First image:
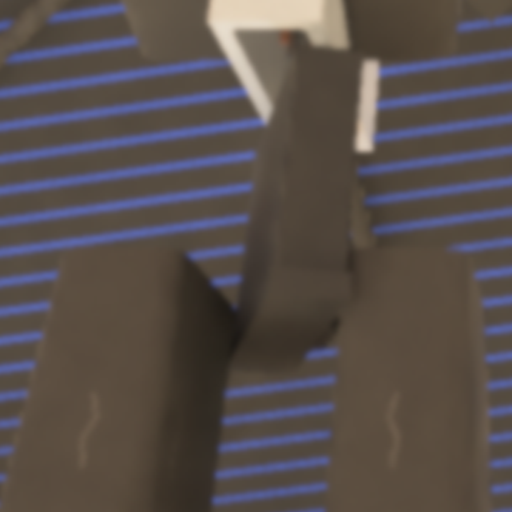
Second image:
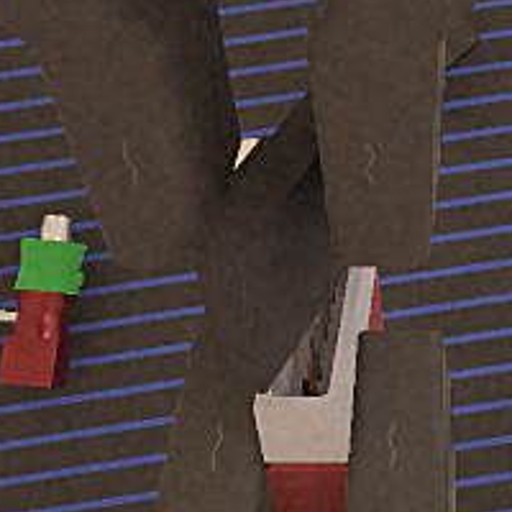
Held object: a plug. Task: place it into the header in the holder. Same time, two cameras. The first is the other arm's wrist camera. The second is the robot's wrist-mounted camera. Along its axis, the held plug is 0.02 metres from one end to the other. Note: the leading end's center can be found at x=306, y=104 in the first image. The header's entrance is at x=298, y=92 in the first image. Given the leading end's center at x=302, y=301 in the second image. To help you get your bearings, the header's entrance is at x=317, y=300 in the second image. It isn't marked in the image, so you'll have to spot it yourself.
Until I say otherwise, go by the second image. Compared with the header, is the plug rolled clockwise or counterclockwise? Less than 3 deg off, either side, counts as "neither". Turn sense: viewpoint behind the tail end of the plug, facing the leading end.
clockwise
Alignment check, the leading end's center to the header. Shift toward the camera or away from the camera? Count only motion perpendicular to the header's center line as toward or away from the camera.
away
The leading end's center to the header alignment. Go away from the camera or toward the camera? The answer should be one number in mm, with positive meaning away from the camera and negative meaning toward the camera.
2
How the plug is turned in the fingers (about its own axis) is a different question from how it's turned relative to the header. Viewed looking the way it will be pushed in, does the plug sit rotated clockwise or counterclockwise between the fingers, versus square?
clockwise
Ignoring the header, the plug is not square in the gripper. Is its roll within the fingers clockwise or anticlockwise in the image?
Clockwise
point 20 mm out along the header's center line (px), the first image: x=274, y=315
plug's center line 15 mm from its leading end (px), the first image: x=288, y=272
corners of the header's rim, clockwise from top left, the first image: x=230, y=28, x=305, y=28, x=355, y=145, x=292, y=145
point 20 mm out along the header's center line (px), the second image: x=297, y=168
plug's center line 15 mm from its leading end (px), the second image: x=286, y=202
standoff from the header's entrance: 2 mm
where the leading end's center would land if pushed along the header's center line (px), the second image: x=303, y=313
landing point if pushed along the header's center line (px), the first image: x=308, y=83
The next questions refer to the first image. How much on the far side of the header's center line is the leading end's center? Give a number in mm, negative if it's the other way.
-2
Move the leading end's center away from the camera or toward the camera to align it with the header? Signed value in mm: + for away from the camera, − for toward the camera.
2
